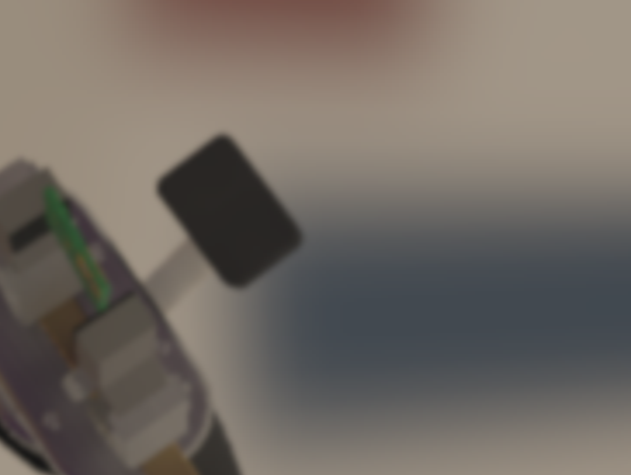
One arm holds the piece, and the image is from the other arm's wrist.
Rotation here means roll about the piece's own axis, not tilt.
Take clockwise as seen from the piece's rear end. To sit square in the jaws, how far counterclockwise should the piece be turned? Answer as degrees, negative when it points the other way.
-5.1

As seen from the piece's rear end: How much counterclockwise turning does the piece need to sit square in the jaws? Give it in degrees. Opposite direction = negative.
-5.1
